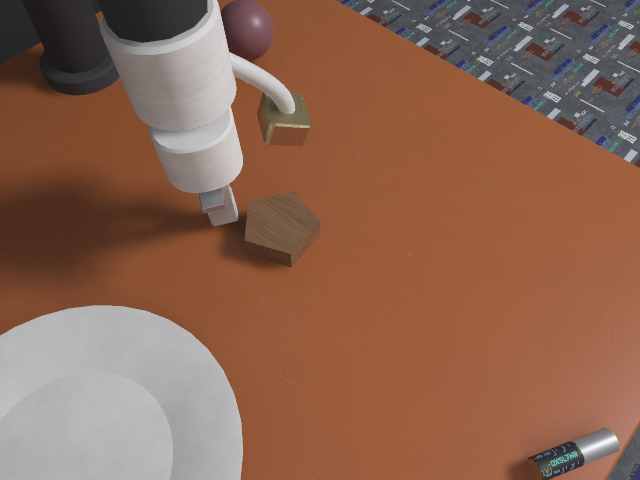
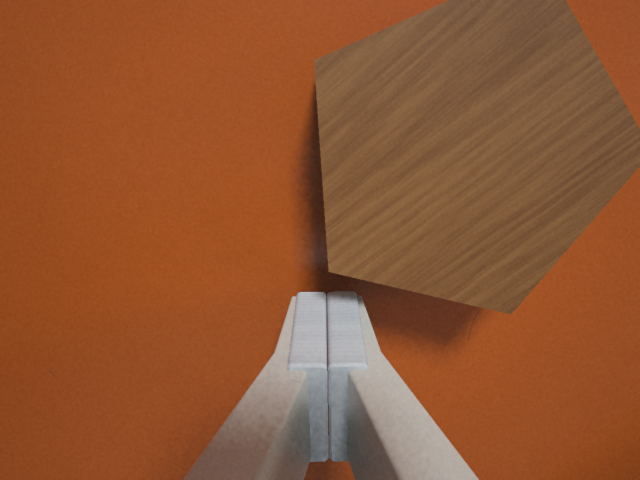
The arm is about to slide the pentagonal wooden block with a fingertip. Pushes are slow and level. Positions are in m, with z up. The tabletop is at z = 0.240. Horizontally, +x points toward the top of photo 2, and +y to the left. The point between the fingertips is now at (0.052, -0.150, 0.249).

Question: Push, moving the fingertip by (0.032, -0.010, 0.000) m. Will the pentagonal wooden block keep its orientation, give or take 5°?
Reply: No
